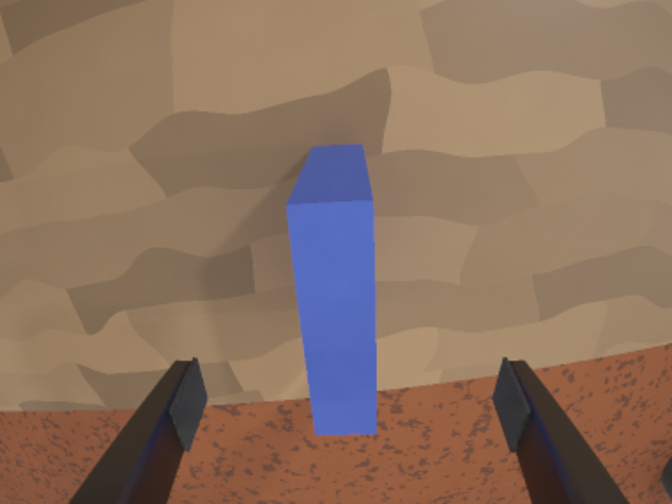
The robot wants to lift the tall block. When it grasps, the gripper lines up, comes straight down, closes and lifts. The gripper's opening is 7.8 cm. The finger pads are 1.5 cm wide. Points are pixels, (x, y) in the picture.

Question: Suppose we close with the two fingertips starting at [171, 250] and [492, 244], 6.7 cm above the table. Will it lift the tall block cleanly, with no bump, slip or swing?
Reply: Yes.
